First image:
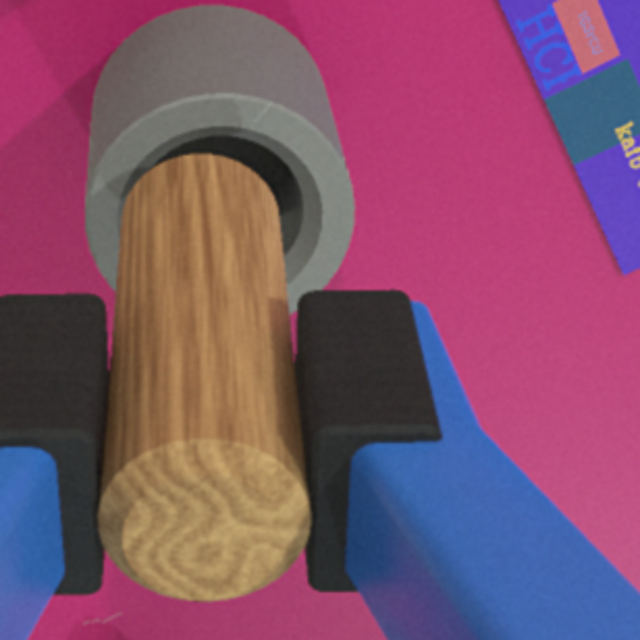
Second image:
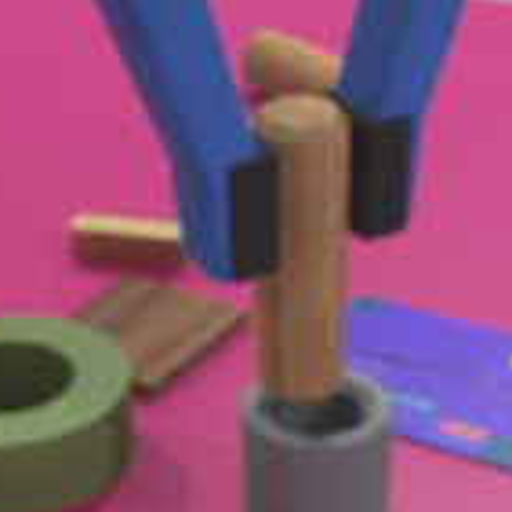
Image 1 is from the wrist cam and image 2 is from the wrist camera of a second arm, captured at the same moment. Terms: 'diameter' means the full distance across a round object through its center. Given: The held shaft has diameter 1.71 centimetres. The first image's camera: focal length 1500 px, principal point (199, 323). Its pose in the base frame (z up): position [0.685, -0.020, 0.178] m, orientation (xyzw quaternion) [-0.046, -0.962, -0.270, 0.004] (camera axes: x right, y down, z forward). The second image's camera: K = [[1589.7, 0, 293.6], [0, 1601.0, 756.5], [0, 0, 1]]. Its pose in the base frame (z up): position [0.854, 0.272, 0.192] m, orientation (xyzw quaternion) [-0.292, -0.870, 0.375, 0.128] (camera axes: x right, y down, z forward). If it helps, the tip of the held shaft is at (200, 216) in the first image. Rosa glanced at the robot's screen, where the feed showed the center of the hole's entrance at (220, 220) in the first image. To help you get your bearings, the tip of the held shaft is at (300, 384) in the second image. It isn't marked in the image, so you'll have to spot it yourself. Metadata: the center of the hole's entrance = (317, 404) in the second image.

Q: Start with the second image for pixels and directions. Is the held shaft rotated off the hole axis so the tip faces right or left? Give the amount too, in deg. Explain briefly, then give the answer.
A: Tip at (300, 384)
50 mm back along its center line: (299, 130)
If it were straight, that would be at (301, 125)
The difference has a component of 2.4 px left
At about 5.81 px/mm, that's 2.4 / 5.81 = 0.4 mm
Its back end leans asin(0.4 / 50) = 0° that way
Answer: 0°
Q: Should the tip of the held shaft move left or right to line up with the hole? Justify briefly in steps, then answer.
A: Tip at (300, 384), hole at (317, 404)
Gap along the axis ≈ 3.7 mm
Pushed straight in, it lands at (299, 401)
Its miss has a component of 17.1 px left
Scale that way ≈ 5.11 px/mm
Offset = 17.1 / 5.11 = 3.3 mm
Answer: right
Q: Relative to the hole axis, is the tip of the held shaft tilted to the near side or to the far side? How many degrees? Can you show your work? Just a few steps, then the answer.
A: Tip at (300, 384)
50 mm back along its center line: (299, 130)
If it were straight, that would be at (301, 125)
The difference has a component of 4.4 px to the near side
At about 2.34 px/mm, that's 4.4 / 2.34 = 1.9 mm
Its back end leans asin(1.9 / 50) = 2° that way, so its tip points to the far side
Answer: far side, 2°
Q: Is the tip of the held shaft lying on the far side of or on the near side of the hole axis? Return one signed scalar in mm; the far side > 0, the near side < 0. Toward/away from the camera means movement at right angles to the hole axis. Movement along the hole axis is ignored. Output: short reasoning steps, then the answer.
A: The second image: tip at (300, 384), hole at (317, 404)
The first image: tip at (200, 216), hole at (220, 220)
Let g be the gap along the axis, d the offset away from the second image's camera, and s the offset to the right in the second image
s ≈ -3.3 mm
In the second image it looks 3.6 mm out along the axis: 0.86 g + 0.51 d = 3.6
In the first image it looks -0.7 mm out along the axis: 0.46 g - 0.7 d + 0.55 s = -0.7
Solving: g = 3.7 mm, d = 0.8 mm
Answer: +0.8
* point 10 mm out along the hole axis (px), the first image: (224, 263)
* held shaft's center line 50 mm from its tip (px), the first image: (204, 511)
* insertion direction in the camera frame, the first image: [-0.03, -0.52, 0.85]
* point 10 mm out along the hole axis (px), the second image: (317, 357)
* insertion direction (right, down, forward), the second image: [0.00, 0.73, 0.69]
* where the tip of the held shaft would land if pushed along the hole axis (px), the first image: (199, 200)
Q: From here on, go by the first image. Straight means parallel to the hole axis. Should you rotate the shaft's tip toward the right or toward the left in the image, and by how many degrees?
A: Toward the left, 2°
